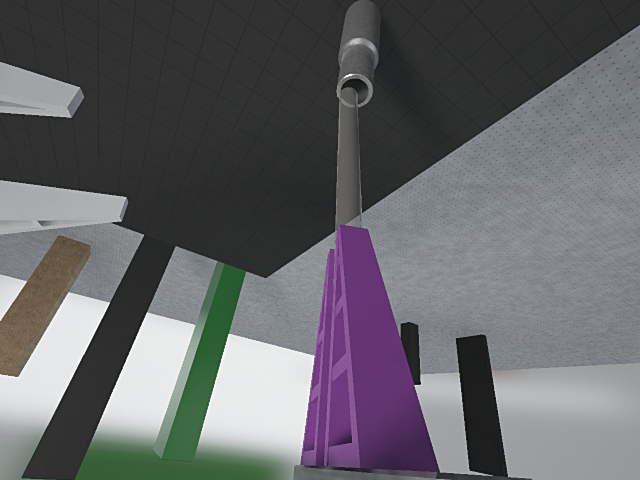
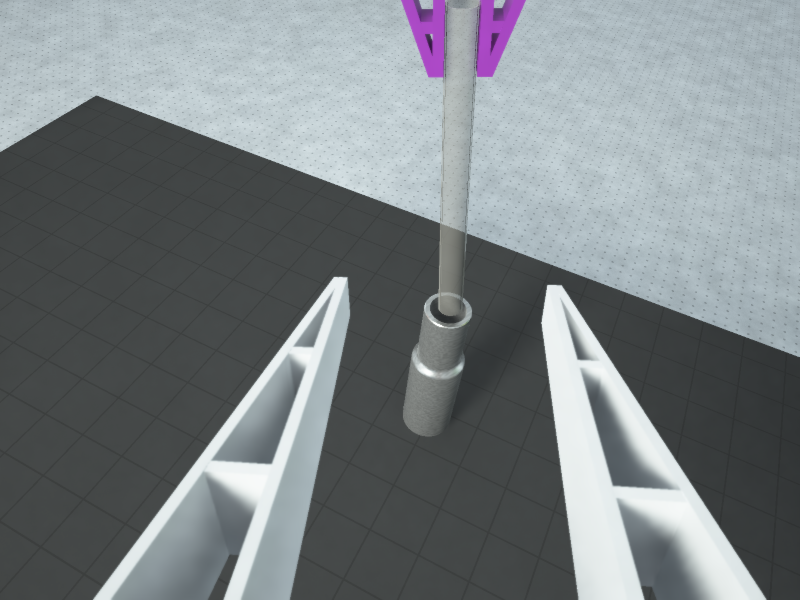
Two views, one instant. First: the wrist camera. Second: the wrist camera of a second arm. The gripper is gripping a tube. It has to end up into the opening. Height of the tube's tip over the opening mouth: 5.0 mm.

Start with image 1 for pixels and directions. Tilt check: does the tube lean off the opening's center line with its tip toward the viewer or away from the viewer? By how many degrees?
Away, 6 degrees
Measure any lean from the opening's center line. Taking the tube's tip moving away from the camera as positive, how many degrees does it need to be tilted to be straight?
-6°
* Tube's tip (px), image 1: (348, 96)
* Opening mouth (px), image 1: (354, 92)
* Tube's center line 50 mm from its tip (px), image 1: (348, 151)
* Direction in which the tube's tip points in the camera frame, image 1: [0.05, -0.80, 0.60]
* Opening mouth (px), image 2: (448, 309)
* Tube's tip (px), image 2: (450, 307)
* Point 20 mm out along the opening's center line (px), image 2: (454, 277)
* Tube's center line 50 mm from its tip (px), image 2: (454, 211)
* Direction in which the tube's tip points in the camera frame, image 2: [0.04, 0.71, 0.70]
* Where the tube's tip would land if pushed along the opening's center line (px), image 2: (448, 314)
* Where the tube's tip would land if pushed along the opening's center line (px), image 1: (349, 91)
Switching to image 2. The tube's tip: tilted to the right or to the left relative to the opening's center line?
Right
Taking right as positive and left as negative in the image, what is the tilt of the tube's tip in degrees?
7°
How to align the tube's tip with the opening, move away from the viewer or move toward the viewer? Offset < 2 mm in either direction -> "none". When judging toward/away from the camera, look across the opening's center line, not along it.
Away
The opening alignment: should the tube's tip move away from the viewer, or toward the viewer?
Away
